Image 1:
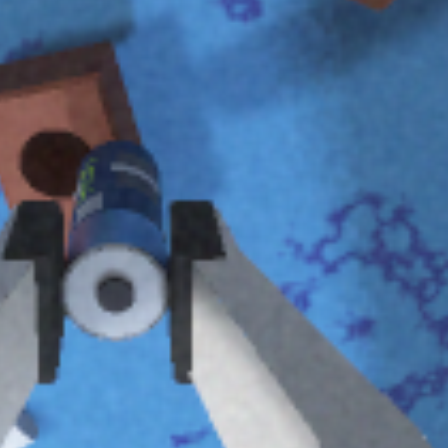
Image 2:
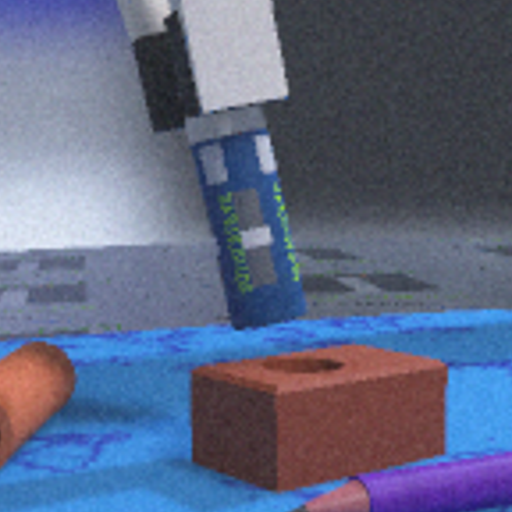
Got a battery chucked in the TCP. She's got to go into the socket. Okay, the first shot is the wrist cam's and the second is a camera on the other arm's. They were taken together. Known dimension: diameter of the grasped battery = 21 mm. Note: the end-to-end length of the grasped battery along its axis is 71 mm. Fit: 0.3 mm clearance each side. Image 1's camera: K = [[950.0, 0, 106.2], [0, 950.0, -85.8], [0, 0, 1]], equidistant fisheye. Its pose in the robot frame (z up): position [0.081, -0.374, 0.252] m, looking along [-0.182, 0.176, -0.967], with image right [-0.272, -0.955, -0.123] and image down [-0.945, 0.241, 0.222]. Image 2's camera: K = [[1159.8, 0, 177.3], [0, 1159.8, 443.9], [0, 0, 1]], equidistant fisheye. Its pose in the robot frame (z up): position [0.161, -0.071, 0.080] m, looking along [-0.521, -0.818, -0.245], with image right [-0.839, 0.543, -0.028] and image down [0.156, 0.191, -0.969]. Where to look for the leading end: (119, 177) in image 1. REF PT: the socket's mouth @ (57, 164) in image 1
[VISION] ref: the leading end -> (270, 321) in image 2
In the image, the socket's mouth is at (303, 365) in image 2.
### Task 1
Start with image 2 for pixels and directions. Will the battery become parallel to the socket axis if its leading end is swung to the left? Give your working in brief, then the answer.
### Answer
Leading end at (270, 321)
50 mm back along its center line: (229, 141)
If it were straight, that would be at (266, 136)
The difference has a component of 37.4 px to the left
At about 3.75 px/mm, that's 37.4 / 3.75 = 10.0 mm
Its back end leans asin(10.0 / 50) = 12° that way, so its leading end points to the right
So: yes
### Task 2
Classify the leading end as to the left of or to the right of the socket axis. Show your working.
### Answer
Leading end at (270, 321), socket at (303, 365)
Gap along the axis ≈ 9.2 mm
Pushed straight in, it lands at (270, 355)
Its miss has a component of 32.7 px to the left
Scale that way ≈ 3.76 px/mm
Offset = 32.7 / 3.76 = 8.7 mm
So: left
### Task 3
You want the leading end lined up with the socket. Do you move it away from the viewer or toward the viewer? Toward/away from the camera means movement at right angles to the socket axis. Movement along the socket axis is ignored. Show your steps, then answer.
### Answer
Image 2: leading end at (270, 321), socket at (303, 365)
Image 1: leading end at (119, 177), socket at (57, 164)
Let g be the gap along the axis, d the offset away from image 2's camera, and s the offset to the right in image 2
s ≈ -8.7 mm
In image 2 it looks 11.9 mm out along the axis: 0.98 g + 0.18 d = 11.9
In image 1 it looks 16.2 mm across the axis (right is positive): 1.0 d - 0.06 s = 16.2
Solving: g = 9.3 mm, d = 15.7 mm
So: toward
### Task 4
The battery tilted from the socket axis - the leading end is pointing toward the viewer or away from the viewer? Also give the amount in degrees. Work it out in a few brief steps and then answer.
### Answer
If it were straight, the battery would be seen about 82° from end-on
It's seen about 84° from end-on
Its back end leans 84 - 82 = 2° away from the viewer, so its leading end points toward the viewer
So: toward, 2°
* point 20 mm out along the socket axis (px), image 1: (44, 200)
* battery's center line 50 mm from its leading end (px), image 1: (116, 253)
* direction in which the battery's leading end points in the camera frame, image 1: [0.02, -0.05, 1.00]
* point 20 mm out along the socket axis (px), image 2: (302, 288)
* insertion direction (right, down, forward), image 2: [0.03, 0.97, 0.25]
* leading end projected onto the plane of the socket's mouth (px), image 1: (122, 161)
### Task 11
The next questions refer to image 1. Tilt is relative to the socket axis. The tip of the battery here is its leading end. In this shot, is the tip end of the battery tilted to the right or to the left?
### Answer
It's tilted to the left.
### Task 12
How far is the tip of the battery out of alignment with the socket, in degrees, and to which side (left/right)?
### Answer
3 degrees, left
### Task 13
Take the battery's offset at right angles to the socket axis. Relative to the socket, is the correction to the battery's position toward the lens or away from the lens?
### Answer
Away from the lens
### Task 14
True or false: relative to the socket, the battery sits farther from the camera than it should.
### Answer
False
